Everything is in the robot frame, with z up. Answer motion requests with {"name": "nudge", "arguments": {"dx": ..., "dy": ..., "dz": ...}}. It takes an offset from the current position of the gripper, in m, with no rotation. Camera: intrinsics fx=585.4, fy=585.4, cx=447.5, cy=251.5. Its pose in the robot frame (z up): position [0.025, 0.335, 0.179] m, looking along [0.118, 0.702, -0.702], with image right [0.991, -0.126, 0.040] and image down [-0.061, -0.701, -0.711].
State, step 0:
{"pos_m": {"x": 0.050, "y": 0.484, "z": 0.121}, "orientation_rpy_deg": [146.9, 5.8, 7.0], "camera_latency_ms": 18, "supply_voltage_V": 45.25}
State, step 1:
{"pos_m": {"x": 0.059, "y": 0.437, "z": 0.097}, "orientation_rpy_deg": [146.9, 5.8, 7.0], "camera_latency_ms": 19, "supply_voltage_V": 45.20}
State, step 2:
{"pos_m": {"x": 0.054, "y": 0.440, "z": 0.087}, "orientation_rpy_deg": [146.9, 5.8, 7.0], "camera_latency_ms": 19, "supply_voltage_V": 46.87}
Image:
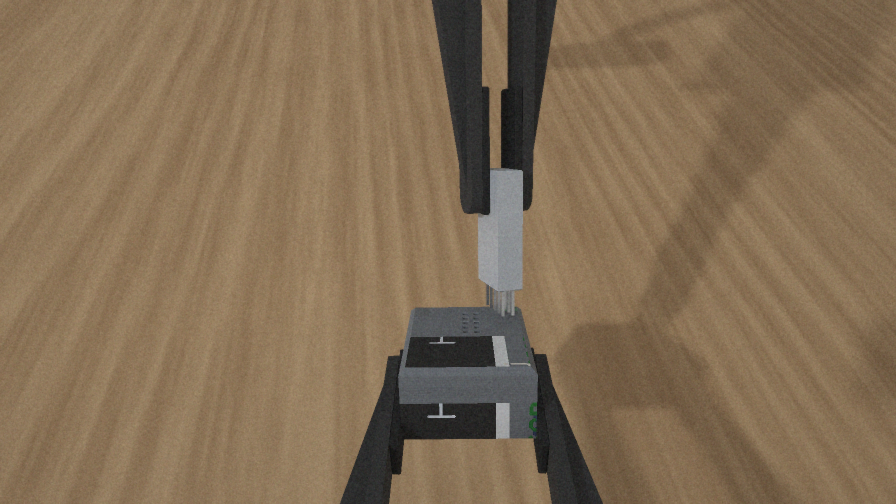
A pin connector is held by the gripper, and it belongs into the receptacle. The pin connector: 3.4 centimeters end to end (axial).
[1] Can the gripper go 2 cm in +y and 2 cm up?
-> {"name": "nudge", "arguments": {"dx": 0.000, "dy": 0.020, "dz": 0.020}}
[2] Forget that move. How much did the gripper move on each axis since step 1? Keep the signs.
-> {"x": -0.005, "y": 0.003, "z": -0.010}
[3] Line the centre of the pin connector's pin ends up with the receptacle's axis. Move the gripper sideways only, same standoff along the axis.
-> {"name": "nudge", "arguments": {"dx": -0.008, "dy": -0.004, "dz": 0.002}}
